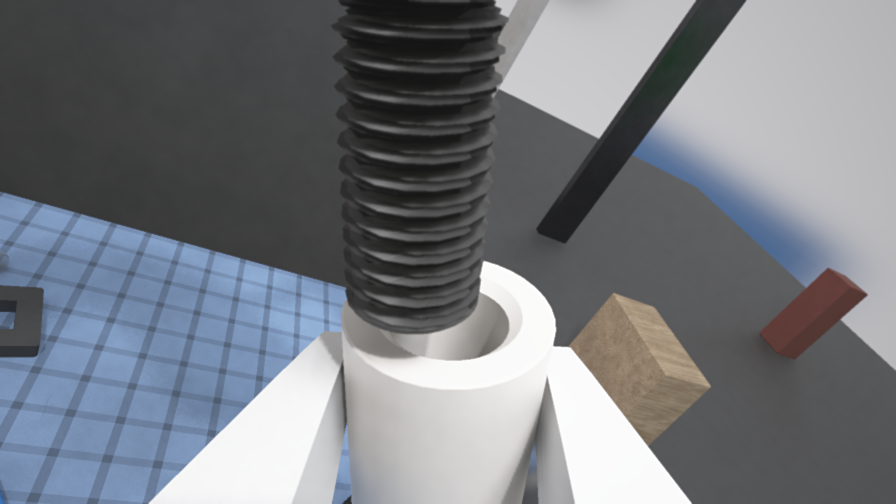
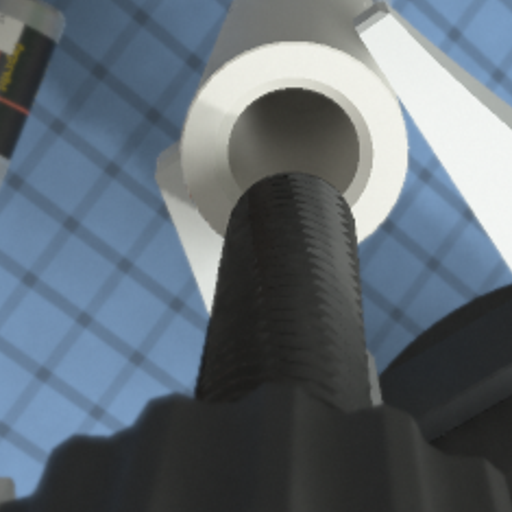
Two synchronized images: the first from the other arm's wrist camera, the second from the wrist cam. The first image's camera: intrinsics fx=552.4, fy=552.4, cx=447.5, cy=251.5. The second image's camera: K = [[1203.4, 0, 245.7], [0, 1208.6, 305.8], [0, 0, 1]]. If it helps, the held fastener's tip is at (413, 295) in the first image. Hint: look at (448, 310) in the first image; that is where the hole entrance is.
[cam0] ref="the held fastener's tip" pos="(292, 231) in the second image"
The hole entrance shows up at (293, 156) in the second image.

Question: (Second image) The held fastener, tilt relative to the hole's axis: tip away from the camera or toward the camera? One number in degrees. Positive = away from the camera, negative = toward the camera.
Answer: 0
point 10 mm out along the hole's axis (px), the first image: (452, 259)
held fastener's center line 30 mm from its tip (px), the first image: (418, 91)
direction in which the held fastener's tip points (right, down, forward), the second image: [0.06, -0.39, 0.92]
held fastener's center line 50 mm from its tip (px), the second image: (283, 379)
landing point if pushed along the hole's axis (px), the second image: (293, 213)
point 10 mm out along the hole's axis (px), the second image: (292, 175)
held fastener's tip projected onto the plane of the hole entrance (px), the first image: (412, 337)
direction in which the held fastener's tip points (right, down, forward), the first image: [-0.05, 0.86, 0.51]
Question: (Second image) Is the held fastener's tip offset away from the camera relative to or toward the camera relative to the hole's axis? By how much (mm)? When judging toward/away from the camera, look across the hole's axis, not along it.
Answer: away, 9.3 mm
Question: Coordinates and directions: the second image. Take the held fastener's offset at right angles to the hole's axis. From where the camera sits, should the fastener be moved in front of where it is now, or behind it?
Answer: in front
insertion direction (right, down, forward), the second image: [0.06, -0.39, 0.92]
